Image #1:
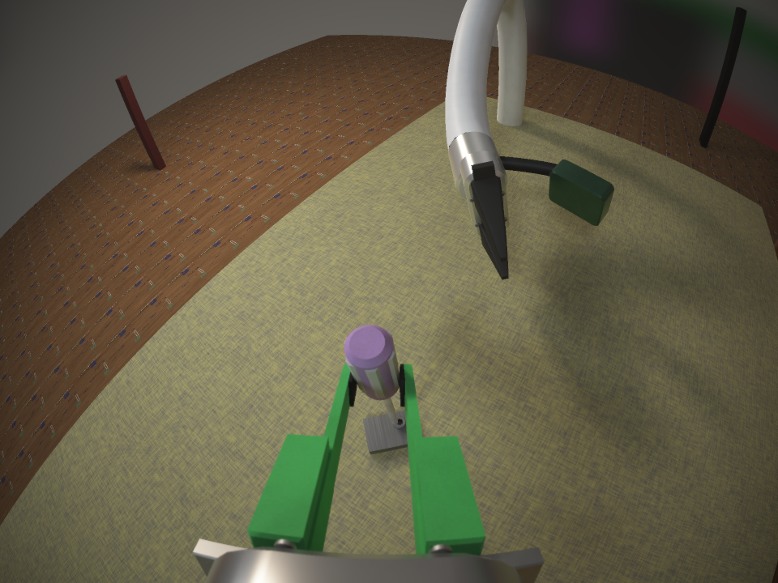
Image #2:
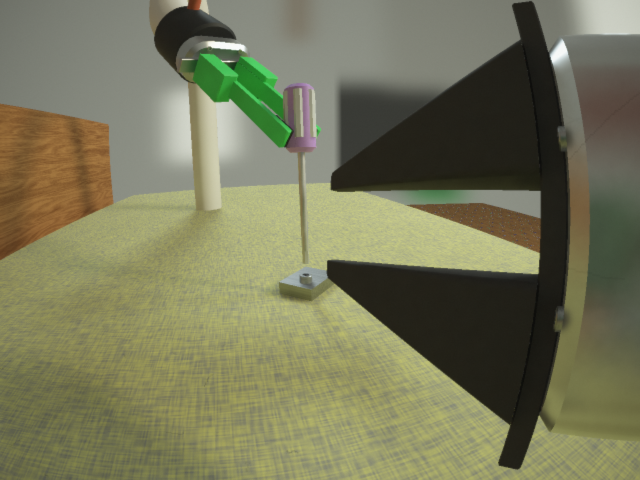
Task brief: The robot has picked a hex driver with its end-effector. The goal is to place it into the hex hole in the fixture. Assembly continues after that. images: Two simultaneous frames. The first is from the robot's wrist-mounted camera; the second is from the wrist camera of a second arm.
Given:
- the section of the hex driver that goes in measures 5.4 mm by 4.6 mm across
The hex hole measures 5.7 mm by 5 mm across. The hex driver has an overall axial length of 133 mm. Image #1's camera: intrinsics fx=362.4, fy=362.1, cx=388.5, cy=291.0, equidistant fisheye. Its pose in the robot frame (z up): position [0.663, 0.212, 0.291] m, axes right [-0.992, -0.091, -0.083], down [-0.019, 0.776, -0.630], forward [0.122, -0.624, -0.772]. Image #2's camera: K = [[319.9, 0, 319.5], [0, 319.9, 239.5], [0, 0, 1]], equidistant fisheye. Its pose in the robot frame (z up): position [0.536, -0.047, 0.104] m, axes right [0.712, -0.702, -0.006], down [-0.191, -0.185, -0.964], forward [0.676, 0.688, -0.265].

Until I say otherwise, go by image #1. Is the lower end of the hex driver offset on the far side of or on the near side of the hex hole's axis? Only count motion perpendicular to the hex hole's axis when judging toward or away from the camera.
near side

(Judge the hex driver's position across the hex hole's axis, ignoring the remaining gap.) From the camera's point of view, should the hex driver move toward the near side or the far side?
Toward the far side.

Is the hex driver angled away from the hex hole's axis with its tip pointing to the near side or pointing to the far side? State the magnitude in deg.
far side, 3°

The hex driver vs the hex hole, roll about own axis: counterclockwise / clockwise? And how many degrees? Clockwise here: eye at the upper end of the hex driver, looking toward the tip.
Hard to tell from this view: probably between 25° clockwise and 12° counterclockwise. I'd look again from closer, or from another side.

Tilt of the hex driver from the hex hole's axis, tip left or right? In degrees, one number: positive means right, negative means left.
2

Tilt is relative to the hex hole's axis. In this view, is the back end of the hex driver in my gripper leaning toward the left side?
Yes
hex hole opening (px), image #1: [399, 421]
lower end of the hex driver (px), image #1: [395, 421]
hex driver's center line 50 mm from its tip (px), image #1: [387, 401]
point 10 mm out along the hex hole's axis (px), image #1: [398, 417]
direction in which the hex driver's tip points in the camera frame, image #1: [0.11, 0.58, 0.81]
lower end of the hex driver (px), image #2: [306, 263]
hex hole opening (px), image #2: [305, 274]
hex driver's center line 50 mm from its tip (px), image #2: [303, 197]
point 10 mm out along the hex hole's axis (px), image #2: [305, 262]
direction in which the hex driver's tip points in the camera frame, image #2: [0.04, 0.98, 0.21]
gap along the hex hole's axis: 0.008 m
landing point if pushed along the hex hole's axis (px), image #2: [306, 272]
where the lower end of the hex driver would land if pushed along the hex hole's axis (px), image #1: [395, 424]
